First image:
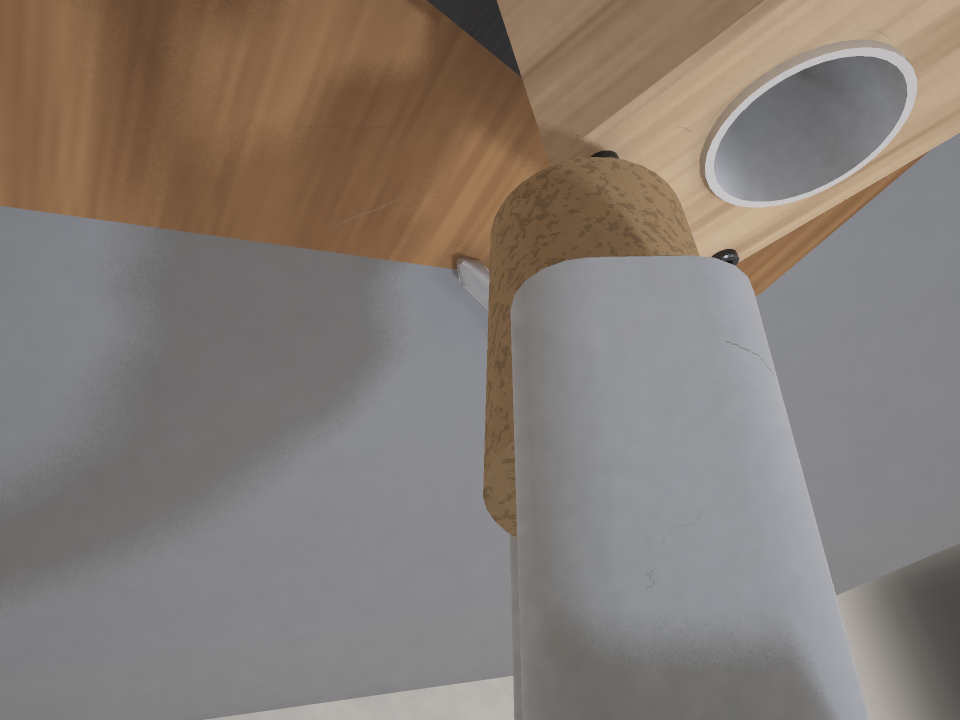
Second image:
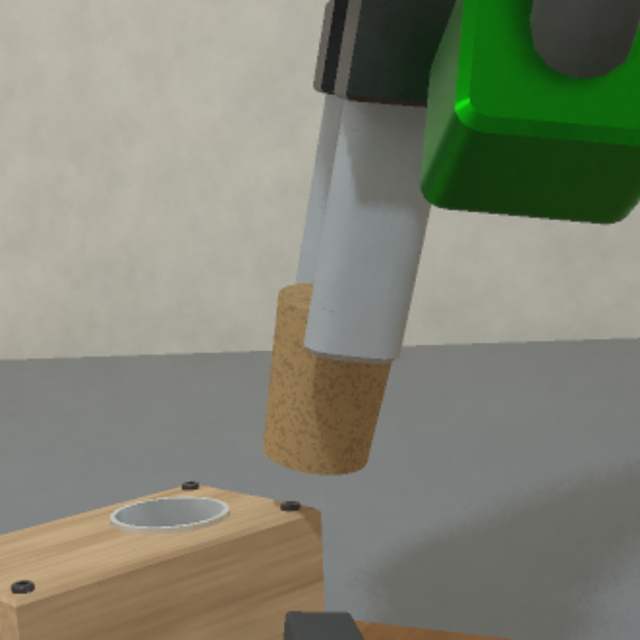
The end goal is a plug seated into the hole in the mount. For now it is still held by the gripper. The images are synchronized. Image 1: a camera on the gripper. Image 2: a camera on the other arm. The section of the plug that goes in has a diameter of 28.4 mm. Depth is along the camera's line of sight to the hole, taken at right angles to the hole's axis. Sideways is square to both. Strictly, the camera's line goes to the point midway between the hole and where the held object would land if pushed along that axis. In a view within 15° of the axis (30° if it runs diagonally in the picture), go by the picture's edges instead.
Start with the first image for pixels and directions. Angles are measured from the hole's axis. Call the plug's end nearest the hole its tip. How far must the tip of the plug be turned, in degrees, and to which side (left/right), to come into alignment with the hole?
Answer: 3.7 degrees, left
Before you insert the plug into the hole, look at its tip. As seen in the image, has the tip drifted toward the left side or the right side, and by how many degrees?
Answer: The right side, 3.7 degrees
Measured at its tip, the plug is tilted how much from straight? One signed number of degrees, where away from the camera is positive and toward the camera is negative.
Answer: +14.7°
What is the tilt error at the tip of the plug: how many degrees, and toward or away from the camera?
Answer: 14.7° away from the camera
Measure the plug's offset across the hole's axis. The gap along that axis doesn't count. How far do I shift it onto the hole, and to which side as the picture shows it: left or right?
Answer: 33.5 mm to the right
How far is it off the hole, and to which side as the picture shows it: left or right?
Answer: 33.5 mm to the left
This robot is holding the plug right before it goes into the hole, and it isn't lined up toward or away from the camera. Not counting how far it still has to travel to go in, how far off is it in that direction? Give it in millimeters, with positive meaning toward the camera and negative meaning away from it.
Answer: +19.3 mm
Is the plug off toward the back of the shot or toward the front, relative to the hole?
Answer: Toward the front
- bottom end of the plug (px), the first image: (586, 238)
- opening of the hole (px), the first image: (808, 136)
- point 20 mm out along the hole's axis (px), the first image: (864, 237)
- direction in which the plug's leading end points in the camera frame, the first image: [-0.01, -0.75, 0.66]
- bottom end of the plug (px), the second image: (314, 453)
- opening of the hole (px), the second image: (169, 511)
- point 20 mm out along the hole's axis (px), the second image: (163, 438)
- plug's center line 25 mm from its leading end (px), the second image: (330, 360)
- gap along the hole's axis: 13.5 mm
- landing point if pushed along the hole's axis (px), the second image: (316, 503)
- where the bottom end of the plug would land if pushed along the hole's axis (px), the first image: (562, 167)
